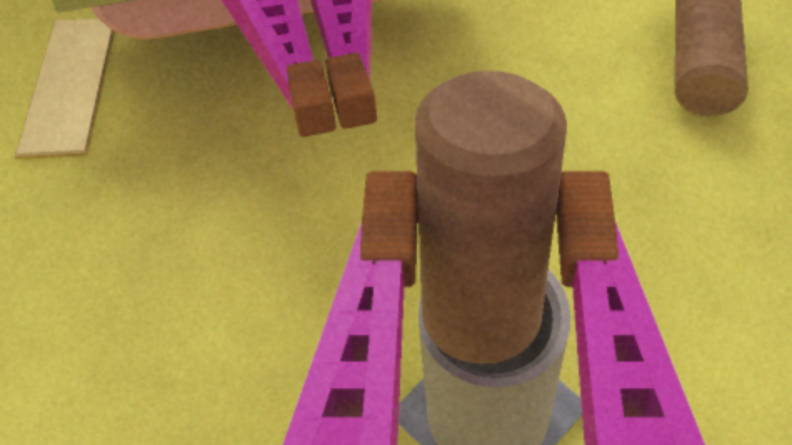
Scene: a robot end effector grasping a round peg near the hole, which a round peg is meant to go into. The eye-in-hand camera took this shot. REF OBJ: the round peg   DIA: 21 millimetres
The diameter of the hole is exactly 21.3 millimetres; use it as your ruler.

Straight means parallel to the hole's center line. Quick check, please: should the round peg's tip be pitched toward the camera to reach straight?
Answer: No
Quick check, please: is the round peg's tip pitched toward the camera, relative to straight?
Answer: Yes
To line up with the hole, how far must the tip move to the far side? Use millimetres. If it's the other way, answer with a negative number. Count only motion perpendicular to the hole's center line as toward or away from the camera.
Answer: +2
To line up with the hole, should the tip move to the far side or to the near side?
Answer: far side
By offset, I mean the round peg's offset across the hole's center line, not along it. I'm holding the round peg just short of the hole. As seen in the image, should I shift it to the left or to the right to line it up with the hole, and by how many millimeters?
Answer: To the right, 2 mm
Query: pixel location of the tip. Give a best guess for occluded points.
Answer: (481, 317)
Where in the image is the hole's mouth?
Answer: (494, 313)
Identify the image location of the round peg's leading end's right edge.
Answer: (529, 319)
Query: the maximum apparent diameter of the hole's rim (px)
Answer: 119
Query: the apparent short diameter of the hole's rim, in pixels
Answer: 108
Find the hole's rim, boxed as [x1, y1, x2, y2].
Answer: [435, 261, 553, 370]
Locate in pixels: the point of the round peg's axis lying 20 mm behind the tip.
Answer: (484, 245)
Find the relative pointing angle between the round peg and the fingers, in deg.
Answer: 98.2
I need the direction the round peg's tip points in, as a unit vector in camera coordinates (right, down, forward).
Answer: [-0.01, 0.73, 0.68]
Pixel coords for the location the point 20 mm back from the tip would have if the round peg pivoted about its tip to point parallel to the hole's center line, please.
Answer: (483, 260)
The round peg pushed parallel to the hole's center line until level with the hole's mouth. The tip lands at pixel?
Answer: (481, 320)
